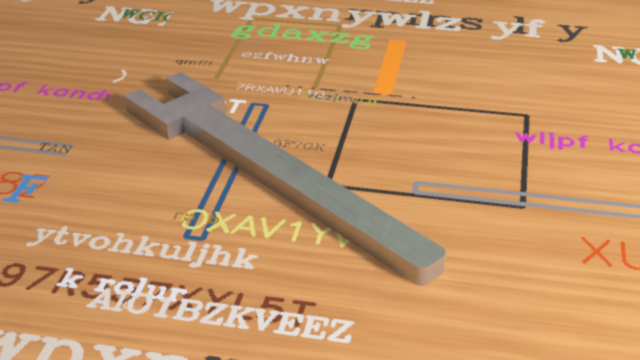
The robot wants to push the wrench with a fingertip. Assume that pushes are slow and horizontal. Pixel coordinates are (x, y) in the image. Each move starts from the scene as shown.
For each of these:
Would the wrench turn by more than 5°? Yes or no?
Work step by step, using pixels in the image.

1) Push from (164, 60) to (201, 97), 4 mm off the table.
Center of mass: (263, 160)
Looking along the push, its line passes 1 mm left of the center of mass.
That leaves almost no lever to turn it.
Answer: No

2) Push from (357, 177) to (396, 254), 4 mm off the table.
Center of mass: (263, 160)
Looking along the push, its line passes 32 mm left of the center of mass.
Pushing on the left turns it clockwise.
Answer: Yes

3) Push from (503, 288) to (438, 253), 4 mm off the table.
Center of mass: (263, 160)
The line of the push goes through the center of mass.
That leaves almost no lever to turn it.
Answer: No

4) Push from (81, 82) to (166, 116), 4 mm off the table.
Center of mass: (263, 160)
Looking along the push, its line passes 3 mm left of the center of mass.
That leaves almost no lever to turn it.
Answer: No
